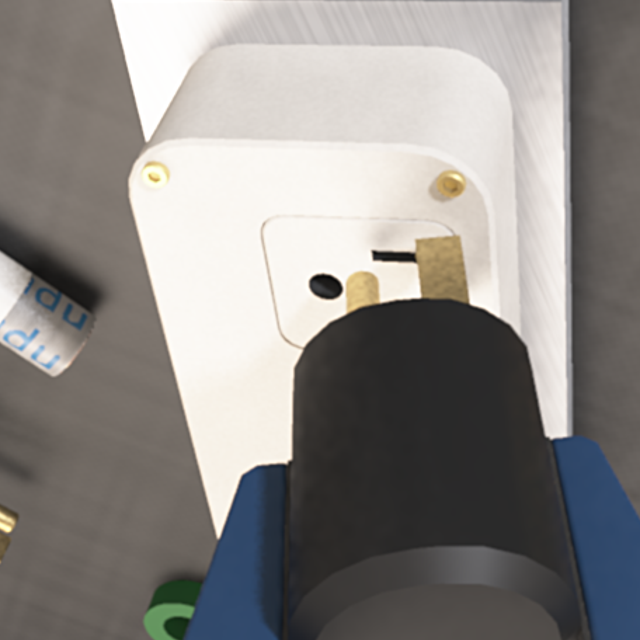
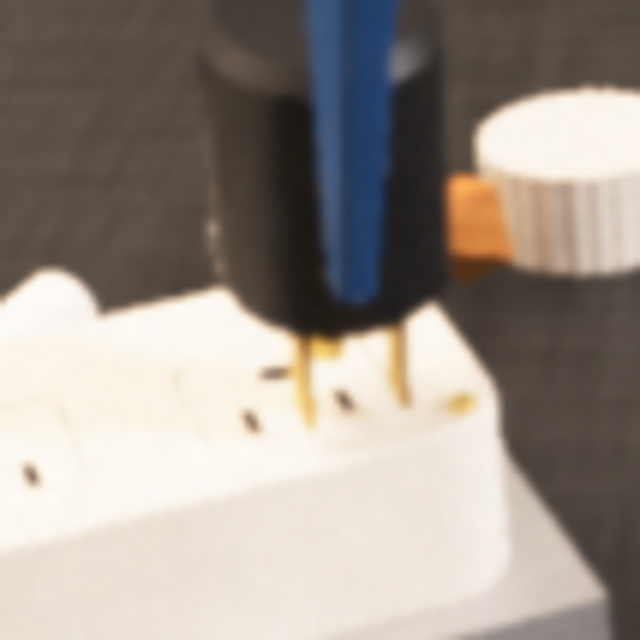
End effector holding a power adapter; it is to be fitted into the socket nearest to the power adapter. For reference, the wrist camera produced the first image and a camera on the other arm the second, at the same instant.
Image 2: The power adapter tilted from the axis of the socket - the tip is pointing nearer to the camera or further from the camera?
Further

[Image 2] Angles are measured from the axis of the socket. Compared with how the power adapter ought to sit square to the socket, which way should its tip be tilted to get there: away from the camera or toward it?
Toward it

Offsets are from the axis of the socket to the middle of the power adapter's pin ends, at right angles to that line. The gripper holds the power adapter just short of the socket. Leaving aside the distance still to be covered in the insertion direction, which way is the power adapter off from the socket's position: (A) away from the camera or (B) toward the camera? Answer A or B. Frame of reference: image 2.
B

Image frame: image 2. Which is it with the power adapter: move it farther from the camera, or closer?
Move it farther from the camera, 6 mm.

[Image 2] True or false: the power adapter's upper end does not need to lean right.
true

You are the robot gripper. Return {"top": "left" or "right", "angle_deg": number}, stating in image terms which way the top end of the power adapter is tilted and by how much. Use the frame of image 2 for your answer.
{"top": "right", "angle_deg": 2}
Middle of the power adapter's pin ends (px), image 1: [403, 277]
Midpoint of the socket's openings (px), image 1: [364, 288]
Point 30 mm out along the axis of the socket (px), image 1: [321, 444]
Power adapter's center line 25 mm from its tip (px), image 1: [415, 408]
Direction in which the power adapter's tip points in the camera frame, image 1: [-0.06, -0.58, 0.82]
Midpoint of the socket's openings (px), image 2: [287, 392]
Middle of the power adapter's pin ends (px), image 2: [341, 381]
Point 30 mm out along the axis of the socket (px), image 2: [260, 194]
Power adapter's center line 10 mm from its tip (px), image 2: [337, 324]
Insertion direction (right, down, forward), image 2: [0.09, 0.87, 0.49]
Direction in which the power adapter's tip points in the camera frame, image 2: [0.02, 0.75, 0.66]
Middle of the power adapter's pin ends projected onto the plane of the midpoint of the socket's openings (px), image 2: [344, 406]
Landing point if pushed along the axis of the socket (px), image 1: [408, 259]
